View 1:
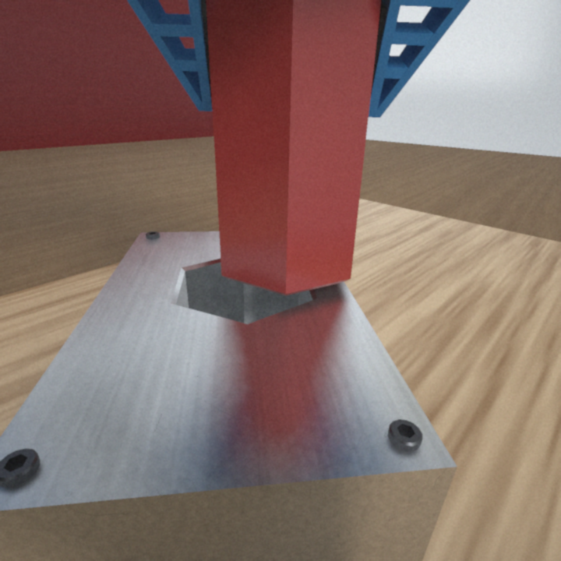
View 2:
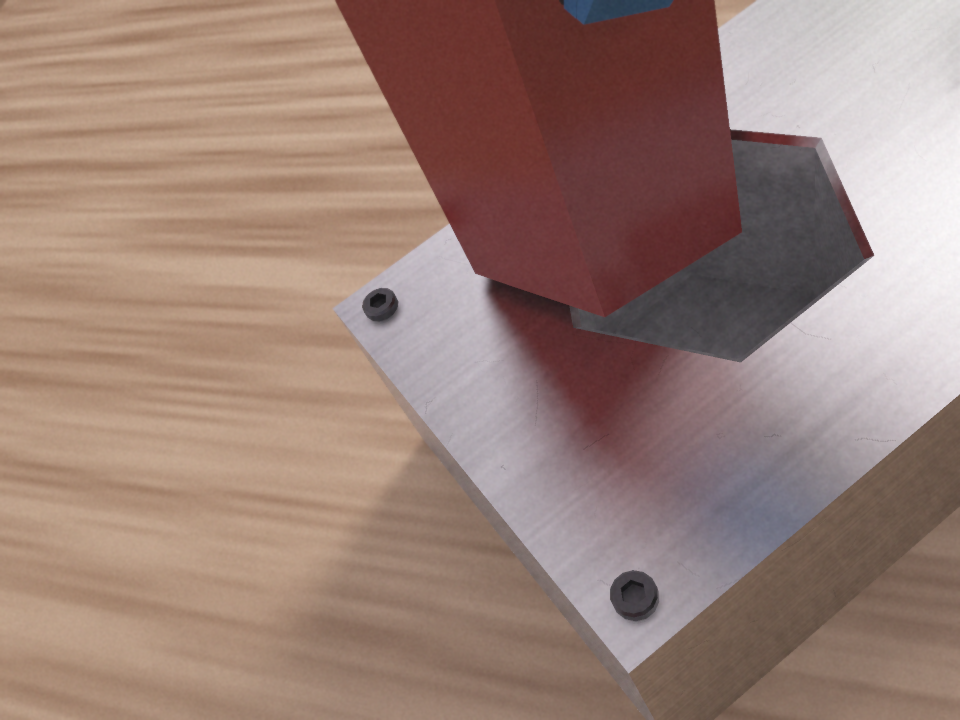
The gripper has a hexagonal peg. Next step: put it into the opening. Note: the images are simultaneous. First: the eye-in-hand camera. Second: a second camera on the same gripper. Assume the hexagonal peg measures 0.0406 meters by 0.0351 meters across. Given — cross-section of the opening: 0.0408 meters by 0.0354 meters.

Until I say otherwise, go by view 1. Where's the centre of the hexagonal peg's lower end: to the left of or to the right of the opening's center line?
right
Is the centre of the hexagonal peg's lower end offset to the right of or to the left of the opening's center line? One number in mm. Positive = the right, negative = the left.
12.0
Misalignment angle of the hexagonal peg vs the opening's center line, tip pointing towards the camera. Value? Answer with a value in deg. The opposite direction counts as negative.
2
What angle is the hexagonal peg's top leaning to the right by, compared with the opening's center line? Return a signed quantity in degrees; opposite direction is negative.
-1
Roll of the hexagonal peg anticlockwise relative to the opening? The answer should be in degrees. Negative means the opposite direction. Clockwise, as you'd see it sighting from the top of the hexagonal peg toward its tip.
-8
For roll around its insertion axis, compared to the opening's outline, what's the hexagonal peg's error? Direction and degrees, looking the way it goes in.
Clockwise 8°
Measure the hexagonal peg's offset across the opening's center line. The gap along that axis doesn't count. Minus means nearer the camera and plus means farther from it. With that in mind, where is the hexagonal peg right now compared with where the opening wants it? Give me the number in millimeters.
+7.0 mm
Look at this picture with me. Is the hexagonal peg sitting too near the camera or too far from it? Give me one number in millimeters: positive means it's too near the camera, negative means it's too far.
-7.0 mm
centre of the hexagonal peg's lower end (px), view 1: [286, 266]
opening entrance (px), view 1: [244, 281]
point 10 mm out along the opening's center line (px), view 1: [243, 248]
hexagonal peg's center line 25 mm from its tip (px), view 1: [288, 181]
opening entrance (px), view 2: [700, 230]
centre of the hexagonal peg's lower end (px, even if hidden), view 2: [603, 201]
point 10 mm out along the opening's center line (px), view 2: [693, 176]
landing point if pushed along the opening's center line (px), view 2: [605, 209]
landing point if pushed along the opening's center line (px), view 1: [286, 271]
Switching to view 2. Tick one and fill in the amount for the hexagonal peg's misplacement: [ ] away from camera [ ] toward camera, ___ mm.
Away from camera, 7.5 mm
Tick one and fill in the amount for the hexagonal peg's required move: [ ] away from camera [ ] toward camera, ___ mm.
Toward camera, 7.5 mm
